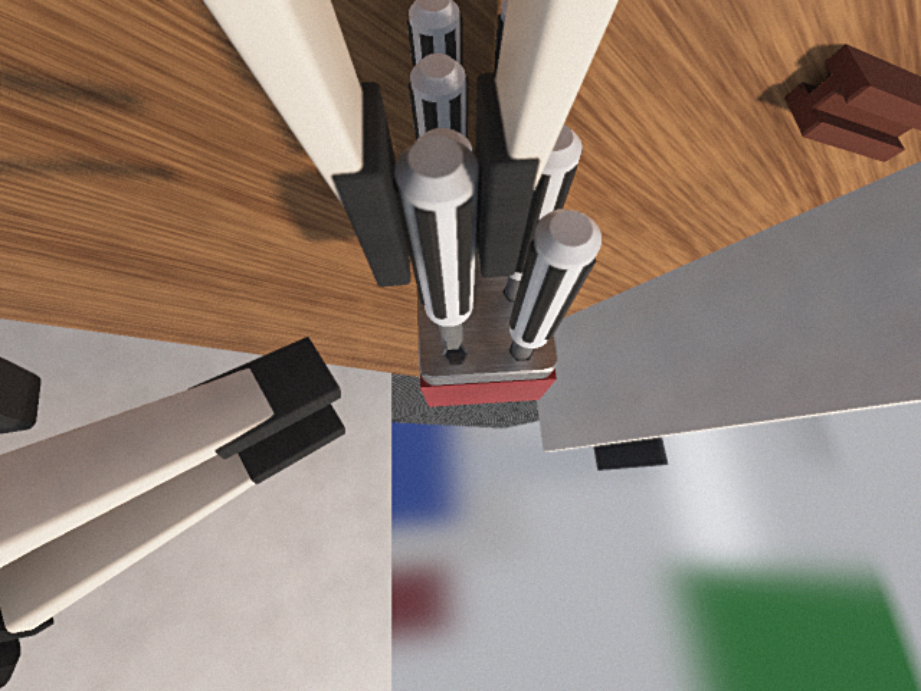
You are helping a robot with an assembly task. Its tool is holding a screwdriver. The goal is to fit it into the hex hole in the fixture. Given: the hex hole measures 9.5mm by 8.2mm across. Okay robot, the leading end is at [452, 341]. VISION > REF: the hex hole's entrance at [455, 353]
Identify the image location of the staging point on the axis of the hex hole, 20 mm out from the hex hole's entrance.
[454, 337]
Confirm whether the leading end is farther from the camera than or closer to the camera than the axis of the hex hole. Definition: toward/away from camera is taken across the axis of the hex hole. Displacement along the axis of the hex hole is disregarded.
Farther
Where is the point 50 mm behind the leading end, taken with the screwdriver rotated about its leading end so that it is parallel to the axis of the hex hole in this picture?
[446, 281]
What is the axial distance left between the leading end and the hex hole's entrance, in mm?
11.0 mm
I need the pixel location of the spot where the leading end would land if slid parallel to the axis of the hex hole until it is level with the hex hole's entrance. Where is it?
[452, 349]
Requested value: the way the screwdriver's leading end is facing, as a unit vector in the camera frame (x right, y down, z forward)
[0.01, 0.34, 0.94]
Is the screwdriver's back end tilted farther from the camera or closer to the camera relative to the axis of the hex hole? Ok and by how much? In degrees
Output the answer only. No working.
0°
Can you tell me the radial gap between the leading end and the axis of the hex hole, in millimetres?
2.1 mm
